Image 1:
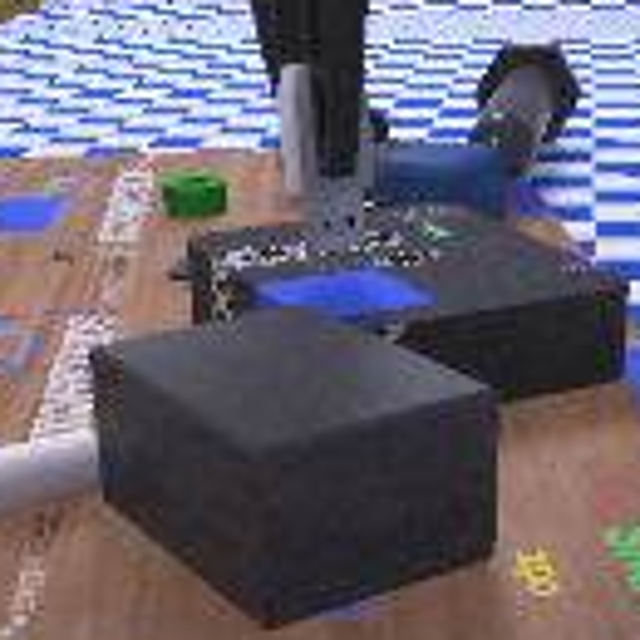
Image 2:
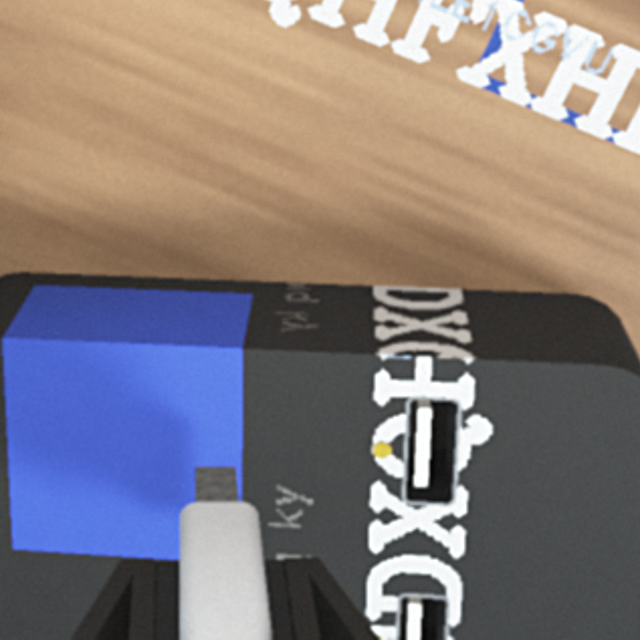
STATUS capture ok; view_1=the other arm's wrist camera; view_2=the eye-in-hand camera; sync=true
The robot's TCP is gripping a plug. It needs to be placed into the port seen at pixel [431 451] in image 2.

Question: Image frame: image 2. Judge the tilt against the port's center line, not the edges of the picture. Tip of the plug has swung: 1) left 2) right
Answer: 1
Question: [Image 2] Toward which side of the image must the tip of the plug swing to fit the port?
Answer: Right
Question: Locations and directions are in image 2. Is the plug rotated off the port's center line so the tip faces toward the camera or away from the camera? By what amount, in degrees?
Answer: Away, 1°
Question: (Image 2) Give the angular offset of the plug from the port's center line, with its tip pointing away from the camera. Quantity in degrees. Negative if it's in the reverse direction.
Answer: 1
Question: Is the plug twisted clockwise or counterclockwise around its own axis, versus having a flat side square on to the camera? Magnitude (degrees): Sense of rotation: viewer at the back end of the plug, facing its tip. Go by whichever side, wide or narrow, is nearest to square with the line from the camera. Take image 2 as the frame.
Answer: Clockwise, 3°
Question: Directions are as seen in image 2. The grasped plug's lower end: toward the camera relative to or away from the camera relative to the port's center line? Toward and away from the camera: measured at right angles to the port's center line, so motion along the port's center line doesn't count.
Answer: Away
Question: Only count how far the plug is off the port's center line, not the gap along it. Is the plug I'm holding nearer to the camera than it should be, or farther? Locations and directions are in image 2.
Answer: It's farther than it should be.
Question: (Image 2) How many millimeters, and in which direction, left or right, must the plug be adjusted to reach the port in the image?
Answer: 23.3 mm, right
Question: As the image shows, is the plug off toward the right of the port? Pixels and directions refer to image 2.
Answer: No
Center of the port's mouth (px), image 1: (266, 254)
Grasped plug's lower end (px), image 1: (336, 250)
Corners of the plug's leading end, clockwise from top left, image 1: (305, 253), (358, 244), (367, 247), (314, 255)
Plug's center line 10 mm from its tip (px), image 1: (331, 200)
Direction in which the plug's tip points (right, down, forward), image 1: [0.09, 0.94, 0.33]
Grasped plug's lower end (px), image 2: (215, 514)
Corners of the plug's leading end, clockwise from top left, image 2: (194, 465), (236, 464), (235, 561), (195, 562)
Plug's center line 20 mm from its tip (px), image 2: (221, 625)
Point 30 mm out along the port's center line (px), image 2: (450, 619)
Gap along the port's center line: 5.6 mm
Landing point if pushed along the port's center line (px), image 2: (220, 487)
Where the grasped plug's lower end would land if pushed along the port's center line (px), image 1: (337, 277)
